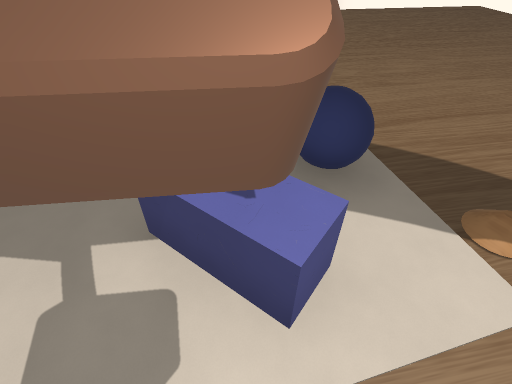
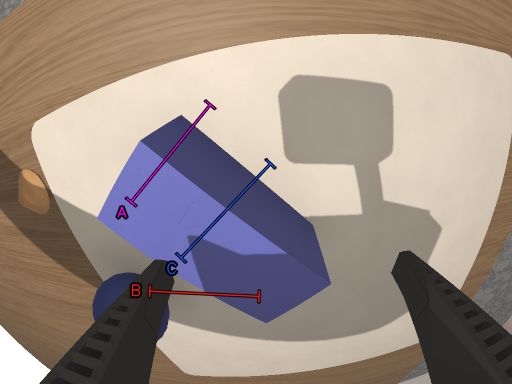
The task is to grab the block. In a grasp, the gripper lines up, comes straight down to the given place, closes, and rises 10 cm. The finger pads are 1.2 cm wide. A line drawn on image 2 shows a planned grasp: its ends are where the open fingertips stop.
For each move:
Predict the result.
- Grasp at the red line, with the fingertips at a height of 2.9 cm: A finger hits the ball on the way in.
